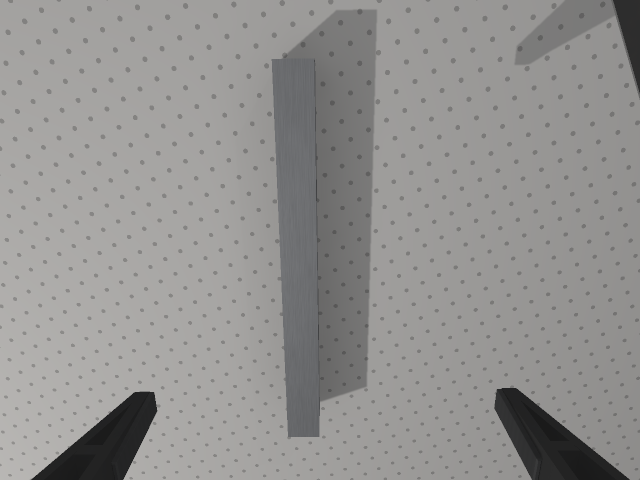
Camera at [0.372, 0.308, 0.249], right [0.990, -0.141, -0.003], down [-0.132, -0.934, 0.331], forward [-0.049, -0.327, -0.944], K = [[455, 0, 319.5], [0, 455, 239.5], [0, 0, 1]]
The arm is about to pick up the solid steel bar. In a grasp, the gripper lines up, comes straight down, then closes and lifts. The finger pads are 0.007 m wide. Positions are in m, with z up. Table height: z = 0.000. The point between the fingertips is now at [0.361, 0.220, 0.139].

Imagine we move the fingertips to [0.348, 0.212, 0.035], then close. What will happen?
The fingers miss it, and close on air.

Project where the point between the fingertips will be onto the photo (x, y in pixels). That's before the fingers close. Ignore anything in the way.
[300, 282]

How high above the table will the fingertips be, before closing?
0.035 m
